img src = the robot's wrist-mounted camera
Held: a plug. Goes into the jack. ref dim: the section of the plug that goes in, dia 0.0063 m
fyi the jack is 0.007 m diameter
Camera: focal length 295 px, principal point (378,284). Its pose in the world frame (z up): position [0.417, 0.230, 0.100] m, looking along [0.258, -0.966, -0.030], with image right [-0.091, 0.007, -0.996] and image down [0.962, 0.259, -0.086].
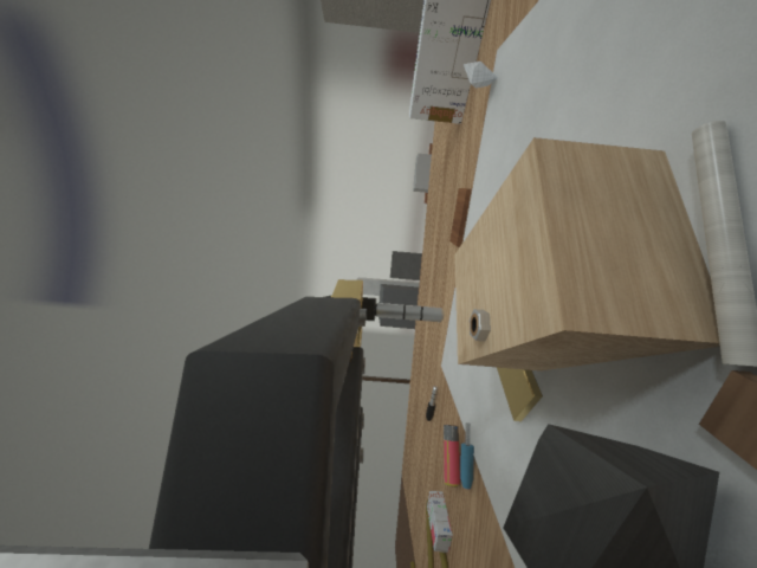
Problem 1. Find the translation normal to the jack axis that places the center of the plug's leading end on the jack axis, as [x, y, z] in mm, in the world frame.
[3.5, -1.0, 0.0]
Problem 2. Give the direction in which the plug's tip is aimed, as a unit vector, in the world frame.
[-0.05, 0.12, -0.99]
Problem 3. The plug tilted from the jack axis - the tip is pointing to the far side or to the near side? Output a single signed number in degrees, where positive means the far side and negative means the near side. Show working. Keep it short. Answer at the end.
If it were straight, the plug would be seen about 75° from end-on
It's seen about 83° from end-on
Its back end leans 83 - 75 = 8° to the far side, so its tip points to the near side
Answer: -8
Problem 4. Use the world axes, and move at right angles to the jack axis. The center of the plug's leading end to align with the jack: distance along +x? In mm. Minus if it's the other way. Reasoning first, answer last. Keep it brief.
Move toward the bottom of the picture ≈ 2.9 mm, along [0.94, 0.35, 0.00]
Move to the far side ≈ 2.2 mm, along [0.35, -0.94, 0.00]
x: 2.9 × 0.94 + 2.2 × 0.35 = 3.5 mm
Answer: 3.5
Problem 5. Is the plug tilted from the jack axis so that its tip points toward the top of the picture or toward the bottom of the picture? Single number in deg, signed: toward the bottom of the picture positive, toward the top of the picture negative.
0
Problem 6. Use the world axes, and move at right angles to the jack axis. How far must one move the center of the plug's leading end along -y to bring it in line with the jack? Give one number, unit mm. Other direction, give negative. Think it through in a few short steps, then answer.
Move toward the bottom of the picture ≈ 2.9 mm, along [0.94, 0.35, 0.00]
Move to the far side ≈ 2.2 mm, along [0.35, -0.94, 0.00]
y: 2.9 × 0.35 + 2.2 × -0.94 = -1.1 mm
Answer: 1.1
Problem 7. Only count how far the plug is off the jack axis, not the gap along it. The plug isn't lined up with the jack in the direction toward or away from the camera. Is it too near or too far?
Too near
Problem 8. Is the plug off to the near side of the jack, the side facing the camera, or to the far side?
near
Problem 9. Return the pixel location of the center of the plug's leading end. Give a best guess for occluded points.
(443,315)
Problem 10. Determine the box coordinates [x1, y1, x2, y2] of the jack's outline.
[471, 316, 477, 332]
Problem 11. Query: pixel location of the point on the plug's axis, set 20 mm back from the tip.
(397,311)
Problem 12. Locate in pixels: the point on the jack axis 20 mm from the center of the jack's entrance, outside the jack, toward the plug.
(429,320)
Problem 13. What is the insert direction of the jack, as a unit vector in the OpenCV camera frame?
[1.00, 0.09, 0.03]
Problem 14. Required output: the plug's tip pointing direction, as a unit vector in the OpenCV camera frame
[0.99, 0.07, -0.10]
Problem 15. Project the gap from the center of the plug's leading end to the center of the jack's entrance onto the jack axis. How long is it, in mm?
14.6 mm
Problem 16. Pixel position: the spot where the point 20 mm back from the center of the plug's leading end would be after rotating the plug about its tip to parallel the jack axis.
(397,311)
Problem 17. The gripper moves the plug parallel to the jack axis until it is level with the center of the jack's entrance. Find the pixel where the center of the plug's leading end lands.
(476,318)
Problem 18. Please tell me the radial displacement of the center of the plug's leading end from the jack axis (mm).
3.6
